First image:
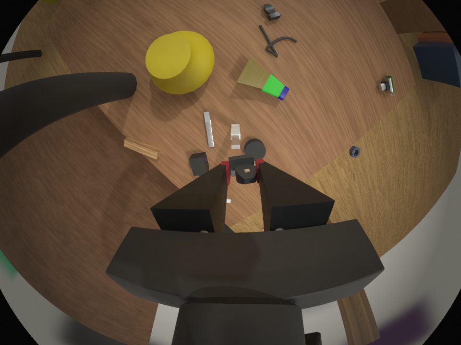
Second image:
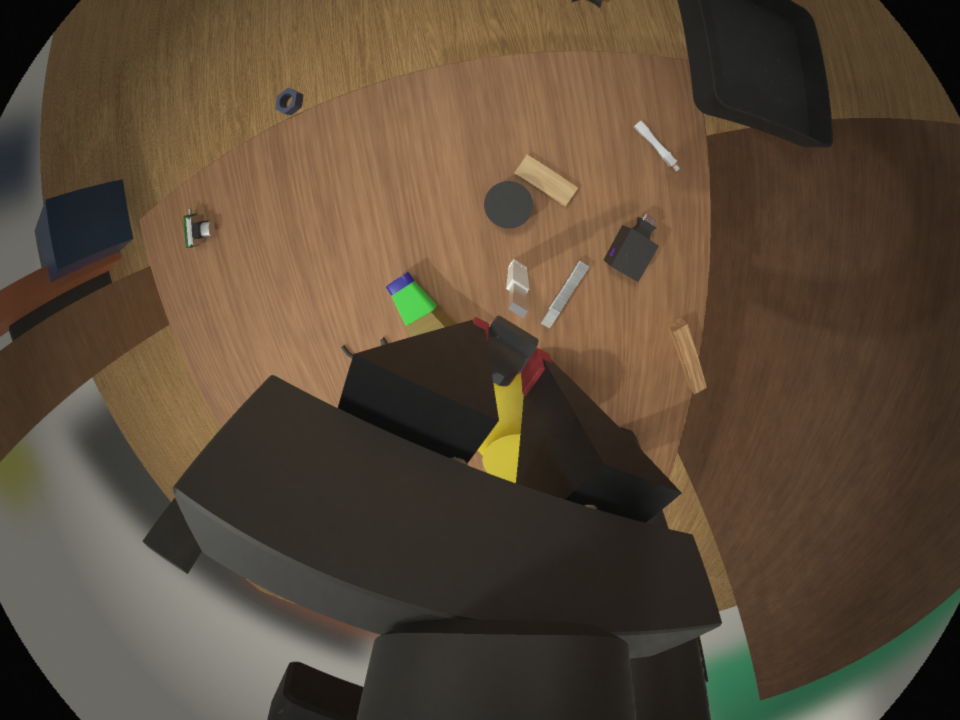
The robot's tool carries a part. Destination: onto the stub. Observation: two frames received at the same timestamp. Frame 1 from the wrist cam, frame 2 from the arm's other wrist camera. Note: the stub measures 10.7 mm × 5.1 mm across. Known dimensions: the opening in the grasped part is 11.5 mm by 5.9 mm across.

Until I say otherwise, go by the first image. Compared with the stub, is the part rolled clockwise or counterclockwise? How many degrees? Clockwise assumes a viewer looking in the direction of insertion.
4° counterclockwise
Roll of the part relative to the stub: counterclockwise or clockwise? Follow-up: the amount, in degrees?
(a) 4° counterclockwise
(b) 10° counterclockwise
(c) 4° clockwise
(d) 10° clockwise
a
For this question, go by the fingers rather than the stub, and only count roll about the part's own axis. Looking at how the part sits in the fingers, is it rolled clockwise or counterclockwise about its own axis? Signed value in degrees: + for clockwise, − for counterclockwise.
0
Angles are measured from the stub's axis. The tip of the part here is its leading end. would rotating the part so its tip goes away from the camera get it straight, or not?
no
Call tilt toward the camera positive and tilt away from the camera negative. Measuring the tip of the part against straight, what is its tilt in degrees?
-2°
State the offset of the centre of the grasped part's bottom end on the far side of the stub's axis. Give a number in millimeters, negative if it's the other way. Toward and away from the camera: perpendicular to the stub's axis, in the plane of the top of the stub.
-0.1
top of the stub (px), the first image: [235, 146]
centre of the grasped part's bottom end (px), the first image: [240, 163]
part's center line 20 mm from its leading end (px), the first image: [245, 172]
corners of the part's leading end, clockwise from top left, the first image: [228, 156], [251, 153], [252, 169], [230, 172]
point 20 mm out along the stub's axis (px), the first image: [235, 152]
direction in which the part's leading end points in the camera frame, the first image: [-0.14, -0.44, 0.89]
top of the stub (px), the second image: [518, 310]
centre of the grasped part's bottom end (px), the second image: [510, 341]
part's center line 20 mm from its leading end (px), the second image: [500, 358]
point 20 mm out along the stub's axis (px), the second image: [518, 322]
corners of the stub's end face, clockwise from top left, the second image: [512, 302], [527, 311], [523, 318], [508, 309]
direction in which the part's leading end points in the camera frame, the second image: [0.27, -0.41, 0.87]
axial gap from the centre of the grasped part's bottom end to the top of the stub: 48.2 mm
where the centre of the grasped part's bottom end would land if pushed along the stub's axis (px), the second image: [511, 306]
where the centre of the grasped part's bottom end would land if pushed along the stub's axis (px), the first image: [239, 146]
